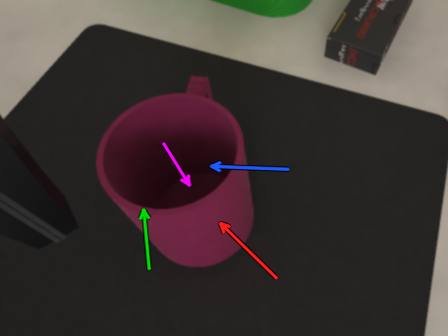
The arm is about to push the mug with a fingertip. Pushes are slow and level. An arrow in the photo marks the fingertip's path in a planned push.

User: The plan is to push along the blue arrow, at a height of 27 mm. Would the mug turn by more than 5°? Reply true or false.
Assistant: true
